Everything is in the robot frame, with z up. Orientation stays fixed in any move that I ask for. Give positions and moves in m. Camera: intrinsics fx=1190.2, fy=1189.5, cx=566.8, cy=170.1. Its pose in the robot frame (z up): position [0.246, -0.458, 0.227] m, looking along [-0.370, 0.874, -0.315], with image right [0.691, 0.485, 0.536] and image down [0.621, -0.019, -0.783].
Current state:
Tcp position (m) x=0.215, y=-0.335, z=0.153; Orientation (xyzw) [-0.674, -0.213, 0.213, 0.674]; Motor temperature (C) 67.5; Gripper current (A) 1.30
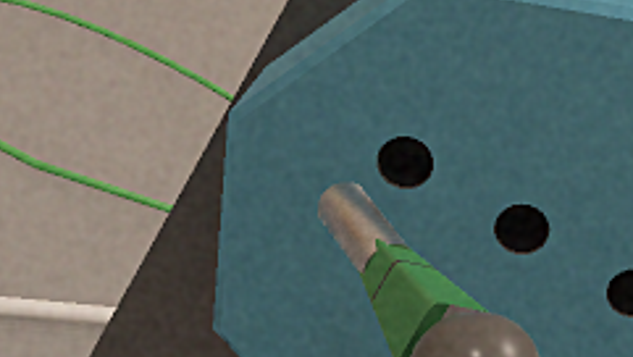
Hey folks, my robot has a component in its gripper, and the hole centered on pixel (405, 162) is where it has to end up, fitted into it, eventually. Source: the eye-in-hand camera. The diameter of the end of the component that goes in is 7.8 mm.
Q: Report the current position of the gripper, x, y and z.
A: x=0.215, y=-0.335, z=0.153
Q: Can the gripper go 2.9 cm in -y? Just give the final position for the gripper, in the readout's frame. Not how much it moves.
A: x=0.215, y=-0.364, z=0.153
